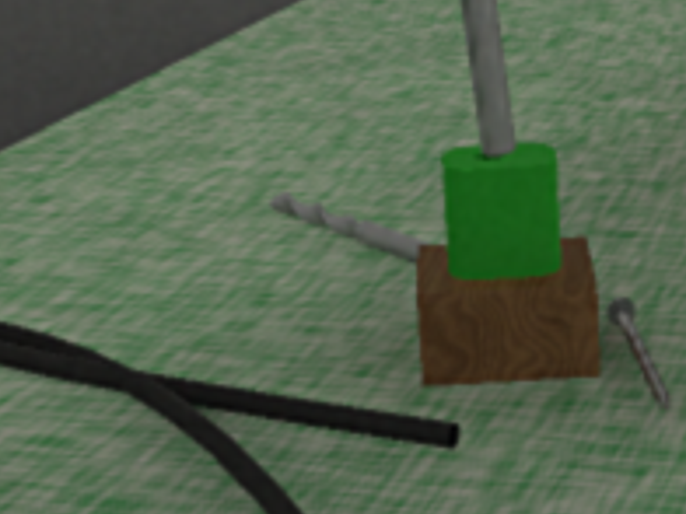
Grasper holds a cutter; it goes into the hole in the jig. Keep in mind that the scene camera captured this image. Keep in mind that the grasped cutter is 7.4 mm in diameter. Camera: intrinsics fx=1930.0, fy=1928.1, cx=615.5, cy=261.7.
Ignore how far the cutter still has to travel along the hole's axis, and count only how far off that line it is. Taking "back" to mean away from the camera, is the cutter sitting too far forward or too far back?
too far forward

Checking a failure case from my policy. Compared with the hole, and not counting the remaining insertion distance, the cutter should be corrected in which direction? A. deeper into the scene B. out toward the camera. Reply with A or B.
A

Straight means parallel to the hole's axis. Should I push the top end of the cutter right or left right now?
Right

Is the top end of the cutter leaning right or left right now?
Left

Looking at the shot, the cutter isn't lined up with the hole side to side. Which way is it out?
Right

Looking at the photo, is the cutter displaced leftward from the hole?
No
